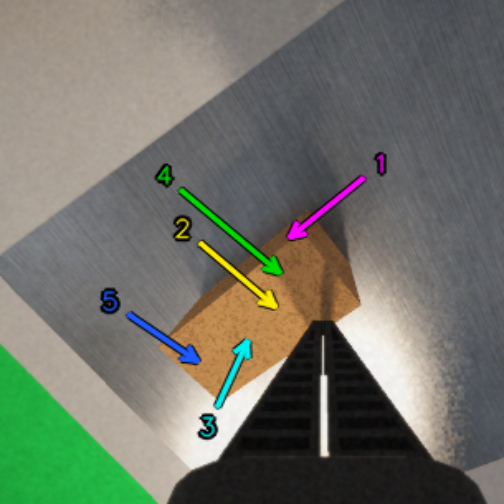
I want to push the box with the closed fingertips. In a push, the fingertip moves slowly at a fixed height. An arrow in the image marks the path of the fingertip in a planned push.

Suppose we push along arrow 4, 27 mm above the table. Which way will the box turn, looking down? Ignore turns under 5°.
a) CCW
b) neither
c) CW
c
